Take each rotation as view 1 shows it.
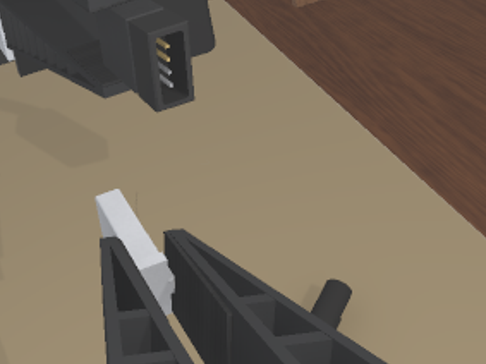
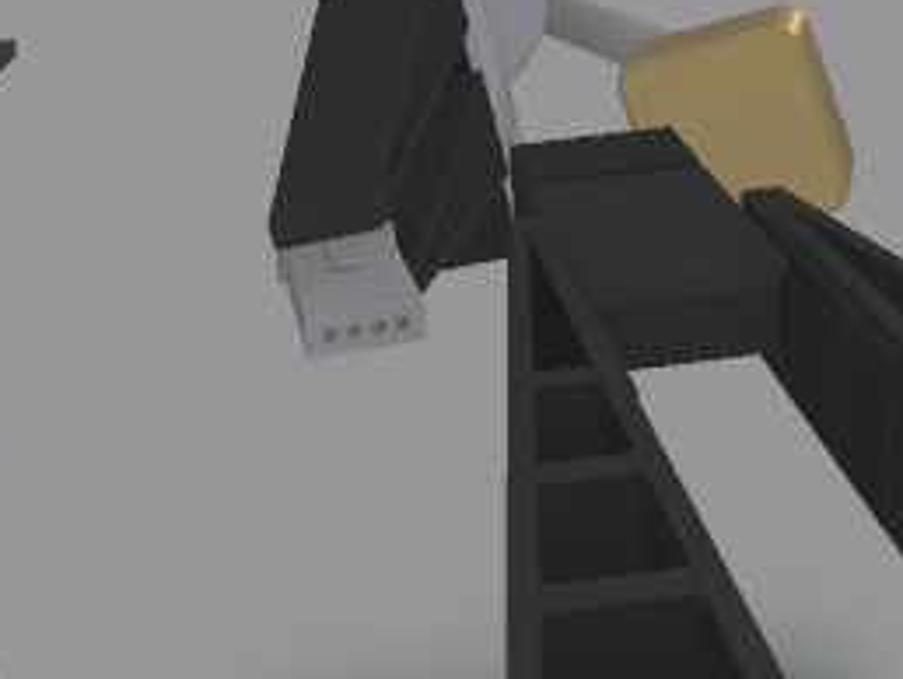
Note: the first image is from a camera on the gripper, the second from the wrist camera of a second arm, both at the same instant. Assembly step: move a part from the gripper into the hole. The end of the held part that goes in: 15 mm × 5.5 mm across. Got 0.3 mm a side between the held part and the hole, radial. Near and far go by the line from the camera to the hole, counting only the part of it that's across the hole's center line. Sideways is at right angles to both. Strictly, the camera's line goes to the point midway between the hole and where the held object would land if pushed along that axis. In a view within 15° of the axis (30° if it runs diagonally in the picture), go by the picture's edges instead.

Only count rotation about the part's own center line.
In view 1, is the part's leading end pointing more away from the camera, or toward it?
Away
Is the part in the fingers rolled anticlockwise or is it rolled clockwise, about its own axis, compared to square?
Anticlockwise
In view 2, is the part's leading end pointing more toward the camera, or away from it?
Toward
